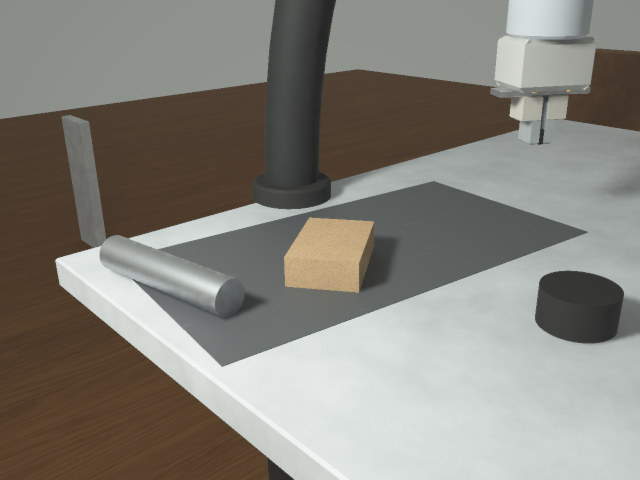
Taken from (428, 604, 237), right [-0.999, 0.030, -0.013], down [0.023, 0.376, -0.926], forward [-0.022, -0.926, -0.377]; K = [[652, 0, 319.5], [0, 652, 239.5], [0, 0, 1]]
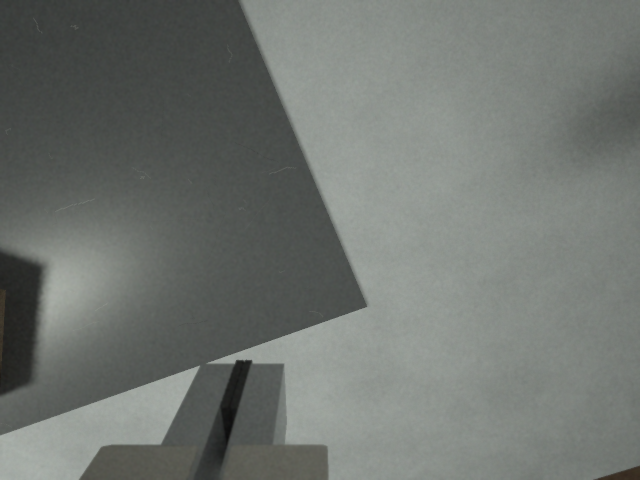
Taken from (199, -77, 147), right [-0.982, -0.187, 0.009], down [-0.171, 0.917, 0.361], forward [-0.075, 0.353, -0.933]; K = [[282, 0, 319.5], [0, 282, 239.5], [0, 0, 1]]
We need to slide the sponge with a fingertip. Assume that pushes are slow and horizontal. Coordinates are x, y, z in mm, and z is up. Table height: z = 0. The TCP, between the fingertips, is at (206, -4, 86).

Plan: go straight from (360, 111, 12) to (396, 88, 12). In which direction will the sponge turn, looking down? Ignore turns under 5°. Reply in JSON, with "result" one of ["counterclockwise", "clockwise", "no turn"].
{"result": "no turn"}
